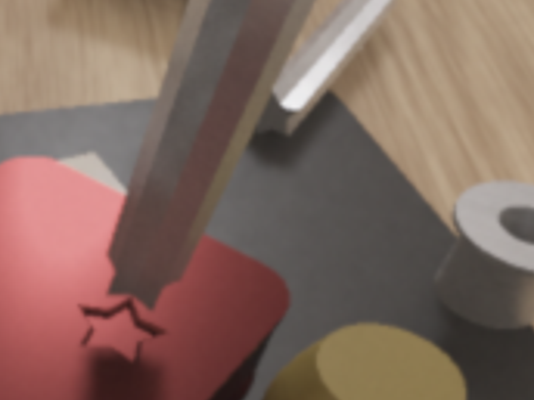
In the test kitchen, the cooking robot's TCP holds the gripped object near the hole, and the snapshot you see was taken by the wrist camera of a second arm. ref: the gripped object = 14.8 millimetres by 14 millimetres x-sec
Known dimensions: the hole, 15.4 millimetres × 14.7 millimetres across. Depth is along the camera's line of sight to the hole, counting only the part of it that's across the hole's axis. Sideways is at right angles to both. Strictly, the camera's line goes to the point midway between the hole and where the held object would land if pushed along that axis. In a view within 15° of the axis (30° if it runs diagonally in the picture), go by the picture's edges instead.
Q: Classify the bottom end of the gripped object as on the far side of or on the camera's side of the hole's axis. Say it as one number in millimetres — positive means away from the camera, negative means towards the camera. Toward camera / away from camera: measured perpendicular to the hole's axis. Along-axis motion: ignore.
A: +5
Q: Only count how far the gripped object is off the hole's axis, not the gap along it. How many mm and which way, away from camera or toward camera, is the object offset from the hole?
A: 5 mm away from the camera.
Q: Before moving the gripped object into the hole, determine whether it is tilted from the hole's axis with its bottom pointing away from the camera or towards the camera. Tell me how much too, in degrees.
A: Away, 17.4 degrees
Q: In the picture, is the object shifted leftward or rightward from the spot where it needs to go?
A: It's shifted rightward.
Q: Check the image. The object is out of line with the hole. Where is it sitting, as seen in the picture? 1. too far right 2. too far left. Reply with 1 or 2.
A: 1
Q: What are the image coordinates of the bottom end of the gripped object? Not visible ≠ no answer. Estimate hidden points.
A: (139, 277)
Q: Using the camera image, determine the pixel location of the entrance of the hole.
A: (118, 327)
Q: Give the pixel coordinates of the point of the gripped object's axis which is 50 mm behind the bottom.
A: (209, 102)
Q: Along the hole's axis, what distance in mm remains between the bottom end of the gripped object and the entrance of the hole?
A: 9 mm
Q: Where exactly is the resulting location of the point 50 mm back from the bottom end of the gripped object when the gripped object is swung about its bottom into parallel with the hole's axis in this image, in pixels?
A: (210, 32)
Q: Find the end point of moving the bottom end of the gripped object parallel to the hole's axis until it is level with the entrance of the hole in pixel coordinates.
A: (129, 311)
